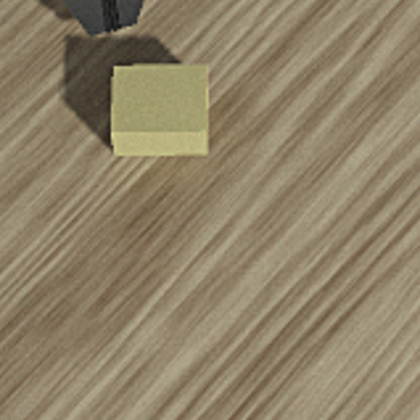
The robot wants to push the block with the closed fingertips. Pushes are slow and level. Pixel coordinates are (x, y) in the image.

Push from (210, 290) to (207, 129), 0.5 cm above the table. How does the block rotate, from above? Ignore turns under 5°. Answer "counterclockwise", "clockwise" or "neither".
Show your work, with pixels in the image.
In the image, it goes mostly up.
The center of mass is at (160, 110).
The push's line passes right of the center of mass.
Pushing up, right of the center of mass, turns it counterclockwise.
Answer: counterclockwise
